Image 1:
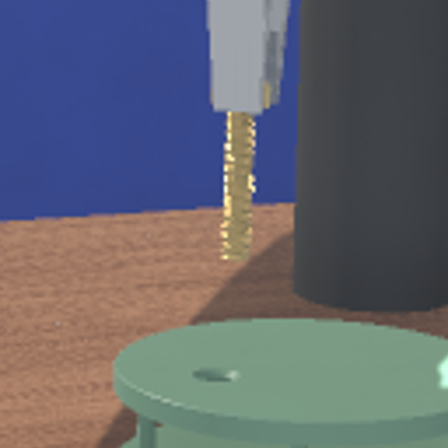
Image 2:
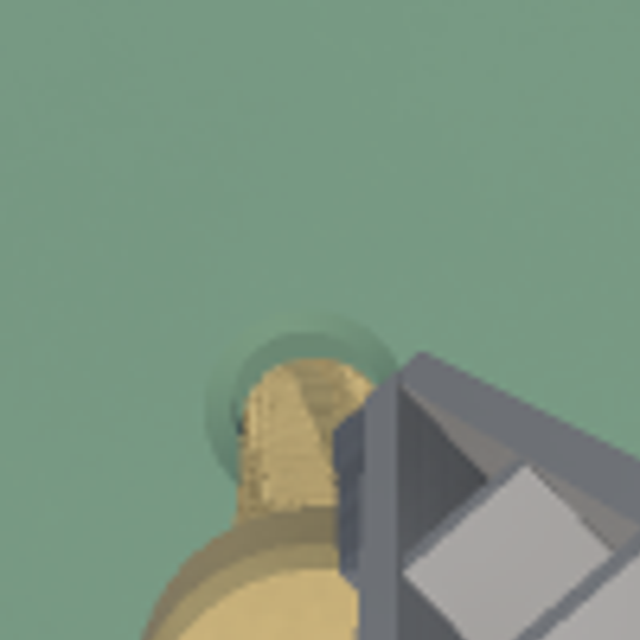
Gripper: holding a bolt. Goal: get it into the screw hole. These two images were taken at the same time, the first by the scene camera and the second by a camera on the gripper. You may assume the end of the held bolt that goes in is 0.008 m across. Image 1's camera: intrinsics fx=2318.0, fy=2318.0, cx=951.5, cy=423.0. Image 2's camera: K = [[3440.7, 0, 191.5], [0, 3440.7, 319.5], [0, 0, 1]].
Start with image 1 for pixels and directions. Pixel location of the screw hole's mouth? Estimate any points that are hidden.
[216, 375]
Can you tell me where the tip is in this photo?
[236, 257]
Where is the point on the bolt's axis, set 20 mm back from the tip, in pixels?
[238, 186]
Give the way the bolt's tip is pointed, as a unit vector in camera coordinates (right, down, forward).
[-0.11, 0.96, 0.25]
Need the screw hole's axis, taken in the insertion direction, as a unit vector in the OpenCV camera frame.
[-0.11, 0.95, 0.28]
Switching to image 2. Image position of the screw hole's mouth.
[306, 410]
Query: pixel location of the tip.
[315, 426]
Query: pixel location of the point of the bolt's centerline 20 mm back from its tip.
[317, 531]
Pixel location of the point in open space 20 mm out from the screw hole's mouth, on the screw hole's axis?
[314, 487]
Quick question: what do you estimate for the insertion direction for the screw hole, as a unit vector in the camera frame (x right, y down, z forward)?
[0.01, -0.20, 0.98]
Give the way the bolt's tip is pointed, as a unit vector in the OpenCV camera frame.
[0.03, -0.22, 0.98]
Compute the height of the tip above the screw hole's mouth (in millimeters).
35.7 mm
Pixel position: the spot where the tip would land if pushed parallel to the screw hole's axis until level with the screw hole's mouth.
[300, 298]
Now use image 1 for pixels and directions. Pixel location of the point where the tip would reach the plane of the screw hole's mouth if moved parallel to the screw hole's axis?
[233, 381]
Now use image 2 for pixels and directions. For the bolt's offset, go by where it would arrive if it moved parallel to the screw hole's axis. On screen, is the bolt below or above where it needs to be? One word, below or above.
above
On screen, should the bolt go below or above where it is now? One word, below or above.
below
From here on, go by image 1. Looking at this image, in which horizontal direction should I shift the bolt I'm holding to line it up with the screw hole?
To the left.
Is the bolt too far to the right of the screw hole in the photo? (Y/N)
Y
